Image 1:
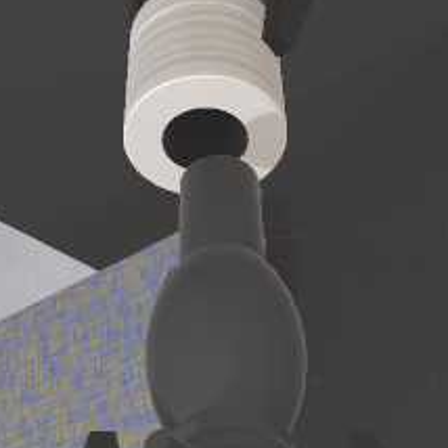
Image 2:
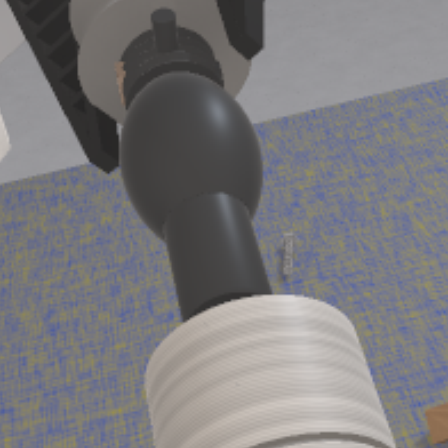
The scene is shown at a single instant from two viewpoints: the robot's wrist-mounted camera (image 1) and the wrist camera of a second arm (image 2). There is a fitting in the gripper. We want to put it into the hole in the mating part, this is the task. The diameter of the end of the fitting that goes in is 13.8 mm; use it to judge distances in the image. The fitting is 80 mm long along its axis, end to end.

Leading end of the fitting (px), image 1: (219, 182)
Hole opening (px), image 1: (205, 141)
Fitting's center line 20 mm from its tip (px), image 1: (222, 271)
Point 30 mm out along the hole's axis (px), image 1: (207, 270)
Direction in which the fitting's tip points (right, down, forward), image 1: [0.00, -0.74, 0.67]
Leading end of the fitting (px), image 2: (231, 322)
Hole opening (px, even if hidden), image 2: (252, 364)
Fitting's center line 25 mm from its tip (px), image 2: (201, 203)
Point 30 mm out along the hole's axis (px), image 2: (213, 212)
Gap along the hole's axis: 10 mm
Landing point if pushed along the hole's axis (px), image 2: (244, 375)
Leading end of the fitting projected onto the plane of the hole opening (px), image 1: (218, 144)
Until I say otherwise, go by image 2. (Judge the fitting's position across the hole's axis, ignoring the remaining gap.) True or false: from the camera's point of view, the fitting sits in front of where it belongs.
False
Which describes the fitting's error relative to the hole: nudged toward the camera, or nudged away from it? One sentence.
It's nudged away from the camera.
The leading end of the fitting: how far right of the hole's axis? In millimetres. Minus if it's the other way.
-1
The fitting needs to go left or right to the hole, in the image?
Right
